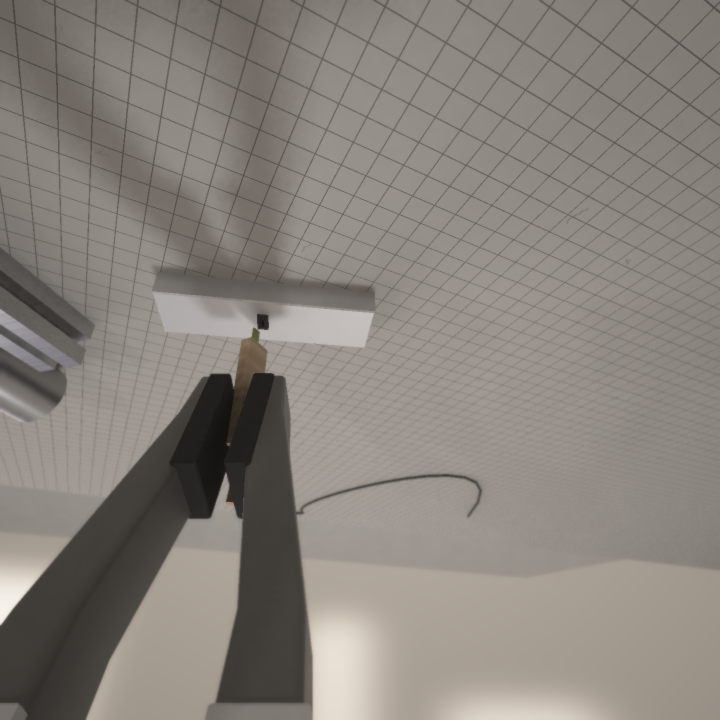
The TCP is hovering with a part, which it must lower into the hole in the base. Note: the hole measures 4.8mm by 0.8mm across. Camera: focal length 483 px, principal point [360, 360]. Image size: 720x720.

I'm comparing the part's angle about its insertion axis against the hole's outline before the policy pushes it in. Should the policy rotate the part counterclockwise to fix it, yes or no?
No.
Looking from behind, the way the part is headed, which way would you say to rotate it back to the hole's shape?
Clockwise.
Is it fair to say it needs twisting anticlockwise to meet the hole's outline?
No
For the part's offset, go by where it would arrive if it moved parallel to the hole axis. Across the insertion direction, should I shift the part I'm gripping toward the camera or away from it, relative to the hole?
I should shift it toward the camera.
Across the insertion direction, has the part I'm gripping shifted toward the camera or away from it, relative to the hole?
It has shifted away from the camera.
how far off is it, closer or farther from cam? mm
farther, 2.7 mm
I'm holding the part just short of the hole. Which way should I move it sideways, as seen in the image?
Right.
